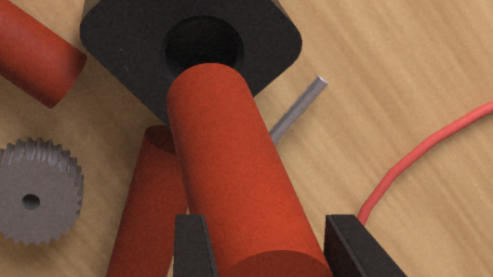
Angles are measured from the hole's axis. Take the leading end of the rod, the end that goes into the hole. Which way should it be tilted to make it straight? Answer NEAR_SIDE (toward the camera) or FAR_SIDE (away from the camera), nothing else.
FAR_SIDE
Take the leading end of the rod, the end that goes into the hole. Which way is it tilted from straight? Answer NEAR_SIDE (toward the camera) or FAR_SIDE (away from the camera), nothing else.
NEAR_SIDE
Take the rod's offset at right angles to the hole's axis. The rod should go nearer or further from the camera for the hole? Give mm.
Further, 1 mm.
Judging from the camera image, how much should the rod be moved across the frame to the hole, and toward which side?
2 mm toward the right
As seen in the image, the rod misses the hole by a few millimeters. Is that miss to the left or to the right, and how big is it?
To the left, 2 mm
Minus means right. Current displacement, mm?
2 mm
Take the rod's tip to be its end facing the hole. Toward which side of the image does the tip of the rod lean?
Left
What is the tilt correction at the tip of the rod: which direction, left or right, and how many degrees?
Right, 2°
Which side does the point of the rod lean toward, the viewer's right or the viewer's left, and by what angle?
The viewer's left, 2°
